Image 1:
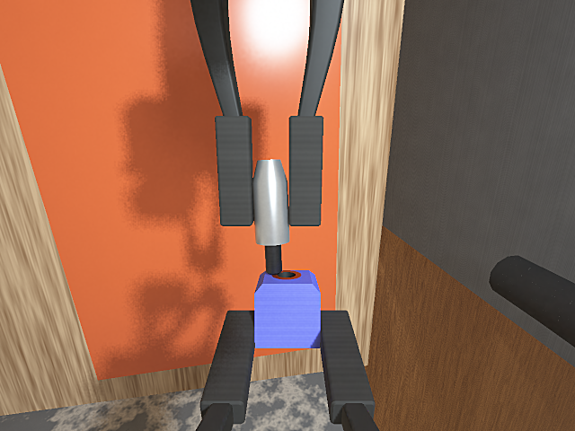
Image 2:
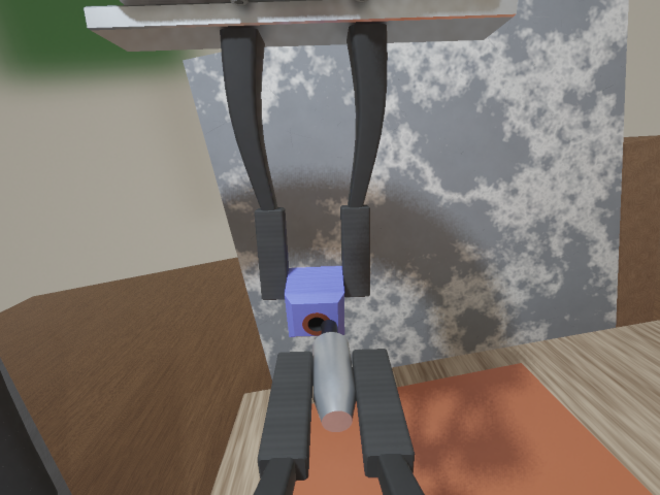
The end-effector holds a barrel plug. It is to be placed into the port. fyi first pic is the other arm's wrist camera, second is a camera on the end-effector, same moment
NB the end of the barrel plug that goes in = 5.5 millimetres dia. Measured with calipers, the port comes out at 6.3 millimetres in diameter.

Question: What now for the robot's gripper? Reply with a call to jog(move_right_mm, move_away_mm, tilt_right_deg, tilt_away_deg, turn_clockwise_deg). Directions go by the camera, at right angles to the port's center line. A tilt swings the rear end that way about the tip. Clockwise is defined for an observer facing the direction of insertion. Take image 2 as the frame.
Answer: jog(-4.1, 0.4, -2, 3, 0)
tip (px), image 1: x=274, y=273
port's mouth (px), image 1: x=286, y=274
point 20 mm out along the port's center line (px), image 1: x=286, y=215
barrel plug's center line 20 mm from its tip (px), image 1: x=271, y=214
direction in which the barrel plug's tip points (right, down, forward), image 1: [0.04, 0.99, 0.16]
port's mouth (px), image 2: x=316, y=324
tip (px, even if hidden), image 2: x=328, y=324
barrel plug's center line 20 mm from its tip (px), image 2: x=332, y=368
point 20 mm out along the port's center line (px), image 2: x=315, y=370
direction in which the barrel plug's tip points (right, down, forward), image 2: [-0.06, -0.42, 0.91]
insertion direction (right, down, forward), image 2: [-0.02, -0.46, 0.89]
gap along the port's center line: 0.0007 m
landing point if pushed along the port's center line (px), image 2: x=328, y=323
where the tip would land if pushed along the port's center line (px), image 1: x=274, y=275
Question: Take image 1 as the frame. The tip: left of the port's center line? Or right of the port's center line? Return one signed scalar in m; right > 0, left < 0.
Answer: -0.0041
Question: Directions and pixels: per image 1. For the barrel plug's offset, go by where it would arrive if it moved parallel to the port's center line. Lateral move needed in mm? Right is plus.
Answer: 4.1 mm
